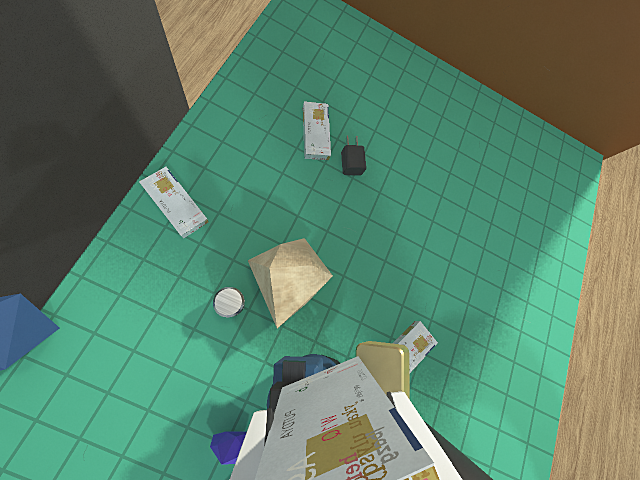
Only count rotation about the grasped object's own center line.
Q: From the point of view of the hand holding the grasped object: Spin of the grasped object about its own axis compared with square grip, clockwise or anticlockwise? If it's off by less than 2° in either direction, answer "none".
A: Anticlockwise
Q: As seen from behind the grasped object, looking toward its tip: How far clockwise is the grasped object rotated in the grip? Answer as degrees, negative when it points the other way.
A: -14
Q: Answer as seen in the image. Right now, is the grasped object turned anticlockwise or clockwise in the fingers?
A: Anticlockwise
